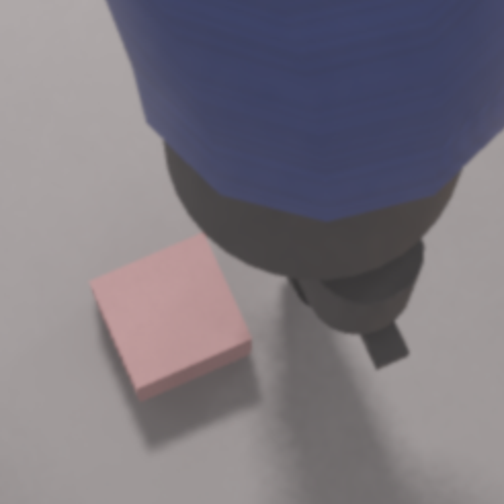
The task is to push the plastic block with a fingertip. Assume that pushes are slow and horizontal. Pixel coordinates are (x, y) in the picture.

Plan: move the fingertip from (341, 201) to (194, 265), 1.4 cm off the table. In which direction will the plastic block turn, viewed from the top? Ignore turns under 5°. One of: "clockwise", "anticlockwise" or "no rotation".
anticlockwise
